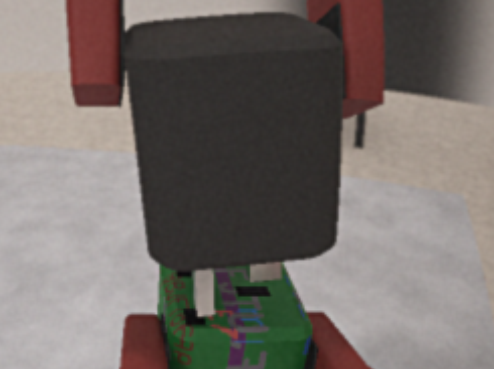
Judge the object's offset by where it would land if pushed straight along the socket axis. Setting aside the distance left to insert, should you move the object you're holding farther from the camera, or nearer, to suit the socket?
Farther

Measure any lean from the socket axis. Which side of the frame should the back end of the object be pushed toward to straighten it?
Right

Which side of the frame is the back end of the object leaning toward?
Left

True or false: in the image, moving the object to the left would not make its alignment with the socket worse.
True

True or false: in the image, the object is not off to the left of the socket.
True
